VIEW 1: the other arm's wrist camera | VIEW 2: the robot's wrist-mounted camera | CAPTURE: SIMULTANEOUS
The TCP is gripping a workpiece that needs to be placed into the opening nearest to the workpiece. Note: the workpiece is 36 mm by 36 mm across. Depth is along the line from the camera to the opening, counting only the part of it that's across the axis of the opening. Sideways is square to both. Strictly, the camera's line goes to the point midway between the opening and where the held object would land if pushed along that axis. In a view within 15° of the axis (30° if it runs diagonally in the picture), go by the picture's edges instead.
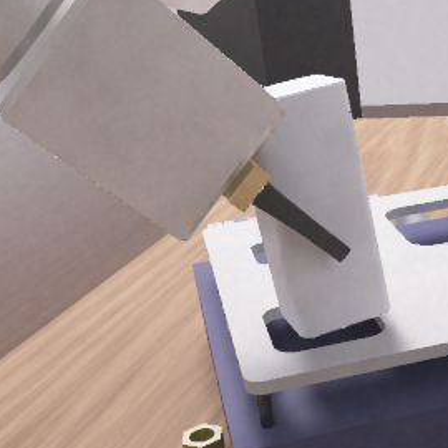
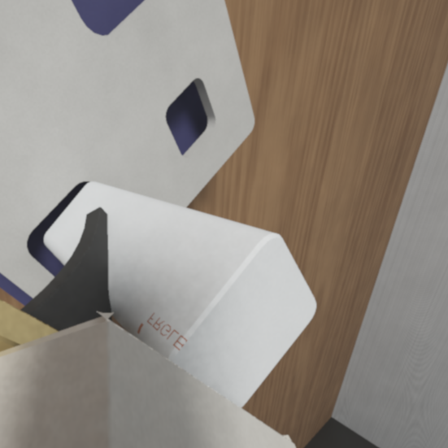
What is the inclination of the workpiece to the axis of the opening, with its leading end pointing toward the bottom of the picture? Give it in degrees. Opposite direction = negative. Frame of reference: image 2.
-3

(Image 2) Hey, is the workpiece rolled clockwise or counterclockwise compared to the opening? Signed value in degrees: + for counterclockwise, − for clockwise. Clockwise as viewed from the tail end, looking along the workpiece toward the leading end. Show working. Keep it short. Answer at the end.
Across its leading end, its midline runs from [68, 261] to [116, 204]
Matched to the opening, that would run from [66, 259] to [118, 206]
So it's rolled about 6° counterclockwise
So: 6

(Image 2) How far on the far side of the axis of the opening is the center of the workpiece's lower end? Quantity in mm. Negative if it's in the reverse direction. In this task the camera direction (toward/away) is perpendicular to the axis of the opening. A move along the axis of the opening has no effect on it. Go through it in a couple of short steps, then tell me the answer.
Image 2: leading end at [92, 232], opening at [82, 239]
Image 1: leading end at [334, 312], opening at [322, 320]
Let g be the gap along the axis, d the offset away from image 2's camera, and s the offset downward in image 2
s ≈ -5.0 mm
In image 2 it looks 2.7 mm out along the axis: 0.56 g + 0.83 d + 0.03 s = 2.7
In image 1 it looks 2.7 mm out along the axis: 0.9 g - 0.38 d - 0.19 s = 2.7
Solving: g = 2.6 mm, d = 1.7 mm
So: 1.7

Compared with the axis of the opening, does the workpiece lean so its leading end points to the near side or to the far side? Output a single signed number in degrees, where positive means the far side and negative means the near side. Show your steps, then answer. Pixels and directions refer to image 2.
If it were straight, the workpiece would be seen about 35° from end-on
It's seen about 30° from end-on
Its tail end leans 35 - 30 = 5° to the near side, so its leading end points to the far side
So: 5
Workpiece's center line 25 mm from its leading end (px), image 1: [320, 250]
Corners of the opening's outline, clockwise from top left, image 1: [259, 310], [362, 290], [390, 332], [276, 356]
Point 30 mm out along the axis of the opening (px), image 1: [312, 247]
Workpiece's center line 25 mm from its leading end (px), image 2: [119, 249]
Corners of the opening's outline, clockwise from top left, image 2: [87, 173], [132, 235], [77, 297], [18, 244]
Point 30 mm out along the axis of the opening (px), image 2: [120, 260]
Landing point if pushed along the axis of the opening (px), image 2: [89, 231]
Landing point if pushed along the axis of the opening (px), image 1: [335, 318]
